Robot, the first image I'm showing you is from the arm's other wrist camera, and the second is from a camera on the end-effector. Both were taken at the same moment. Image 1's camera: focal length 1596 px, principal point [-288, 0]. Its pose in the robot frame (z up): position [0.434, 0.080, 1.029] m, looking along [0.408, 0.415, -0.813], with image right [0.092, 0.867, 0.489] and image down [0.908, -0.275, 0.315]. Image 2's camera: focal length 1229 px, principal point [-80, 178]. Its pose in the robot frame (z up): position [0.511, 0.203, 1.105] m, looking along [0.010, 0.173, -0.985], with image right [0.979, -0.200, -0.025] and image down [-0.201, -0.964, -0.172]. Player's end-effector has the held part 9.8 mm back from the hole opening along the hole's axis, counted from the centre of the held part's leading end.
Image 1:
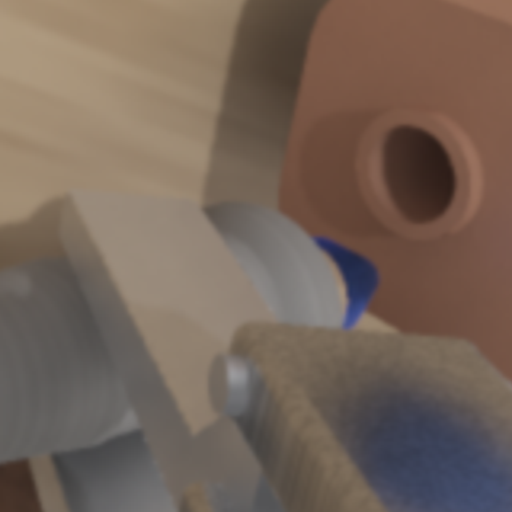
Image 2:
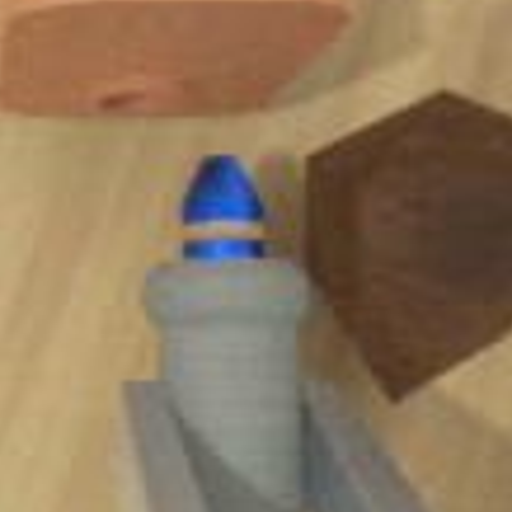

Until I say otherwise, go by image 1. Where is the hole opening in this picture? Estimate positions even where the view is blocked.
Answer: [411, 174]
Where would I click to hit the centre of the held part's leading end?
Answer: [362, 275]
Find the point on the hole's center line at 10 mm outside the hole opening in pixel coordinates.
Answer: [360, 185]
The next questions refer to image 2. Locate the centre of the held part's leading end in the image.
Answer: [218, 158]
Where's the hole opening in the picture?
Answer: [140, 102]
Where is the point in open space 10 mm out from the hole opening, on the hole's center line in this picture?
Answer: [142, 163]
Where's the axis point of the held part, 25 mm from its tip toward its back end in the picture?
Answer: [225, 317]
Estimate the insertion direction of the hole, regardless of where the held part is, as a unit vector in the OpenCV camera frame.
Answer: [0.00, -0.99, 0.17]
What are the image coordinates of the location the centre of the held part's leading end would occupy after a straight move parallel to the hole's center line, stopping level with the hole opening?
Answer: [216, 98]
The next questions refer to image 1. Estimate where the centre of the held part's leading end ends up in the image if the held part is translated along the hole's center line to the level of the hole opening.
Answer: [411, 262]
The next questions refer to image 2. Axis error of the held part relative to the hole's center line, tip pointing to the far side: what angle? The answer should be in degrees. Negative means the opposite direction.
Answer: 0
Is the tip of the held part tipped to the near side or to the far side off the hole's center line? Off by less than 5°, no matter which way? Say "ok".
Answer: ok
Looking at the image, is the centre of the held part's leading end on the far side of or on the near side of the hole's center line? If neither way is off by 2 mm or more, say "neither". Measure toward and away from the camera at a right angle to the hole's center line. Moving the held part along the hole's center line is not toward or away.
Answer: neither
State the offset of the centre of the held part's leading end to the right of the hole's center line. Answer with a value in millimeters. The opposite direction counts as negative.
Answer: 11.9
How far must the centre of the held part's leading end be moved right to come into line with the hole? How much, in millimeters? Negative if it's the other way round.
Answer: -11.9
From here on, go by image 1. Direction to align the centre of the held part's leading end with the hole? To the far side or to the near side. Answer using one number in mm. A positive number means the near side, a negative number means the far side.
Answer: 4.4
